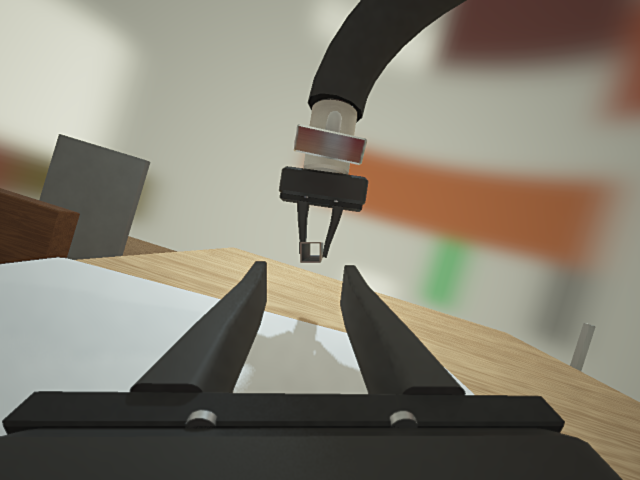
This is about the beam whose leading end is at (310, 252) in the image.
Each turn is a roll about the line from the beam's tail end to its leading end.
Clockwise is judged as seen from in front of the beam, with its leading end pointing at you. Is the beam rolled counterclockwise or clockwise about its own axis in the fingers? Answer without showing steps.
counterclockwise
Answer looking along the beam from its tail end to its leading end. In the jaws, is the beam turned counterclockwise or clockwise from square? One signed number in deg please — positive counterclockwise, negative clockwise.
-9
